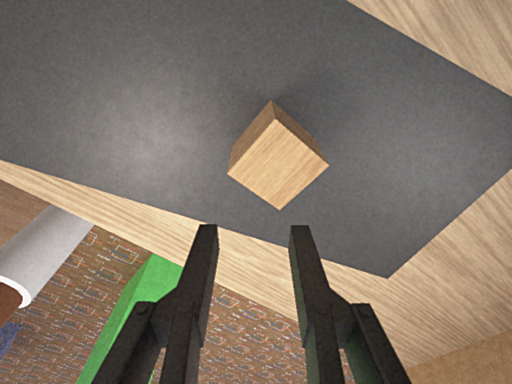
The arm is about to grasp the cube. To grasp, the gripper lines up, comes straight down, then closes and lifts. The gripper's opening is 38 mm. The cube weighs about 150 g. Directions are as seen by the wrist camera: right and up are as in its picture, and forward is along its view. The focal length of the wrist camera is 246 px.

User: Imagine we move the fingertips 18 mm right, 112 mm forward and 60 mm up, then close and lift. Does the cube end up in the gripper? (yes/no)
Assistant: no

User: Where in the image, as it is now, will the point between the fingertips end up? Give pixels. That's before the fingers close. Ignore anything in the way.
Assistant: (272, 156)

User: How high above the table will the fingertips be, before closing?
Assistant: 27 mm

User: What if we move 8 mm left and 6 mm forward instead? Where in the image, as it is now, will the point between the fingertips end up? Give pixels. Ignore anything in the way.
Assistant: (239, 236)

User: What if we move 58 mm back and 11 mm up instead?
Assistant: (252, 239)

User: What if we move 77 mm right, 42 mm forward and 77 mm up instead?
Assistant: (362, 118)

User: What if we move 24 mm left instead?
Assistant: (208, 238)

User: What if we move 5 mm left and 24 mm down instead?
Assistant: (245, 281)

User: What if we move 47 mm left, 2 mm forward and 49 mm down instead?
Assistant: (168, 327)

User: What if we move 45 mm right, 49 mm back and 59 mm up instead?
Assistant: (386, 91)

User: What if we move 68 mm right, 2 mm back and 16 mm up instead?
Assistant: (381, 209)
